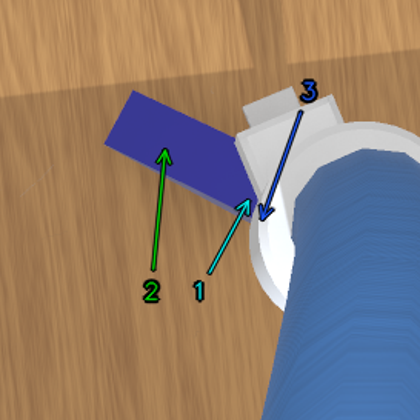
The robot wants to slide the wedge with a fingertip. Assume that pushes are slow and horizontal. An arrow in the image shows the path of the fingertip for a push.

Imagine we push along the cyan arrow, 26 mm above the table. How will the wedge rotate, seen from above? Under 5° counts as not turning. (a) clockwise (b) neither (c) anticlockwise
c
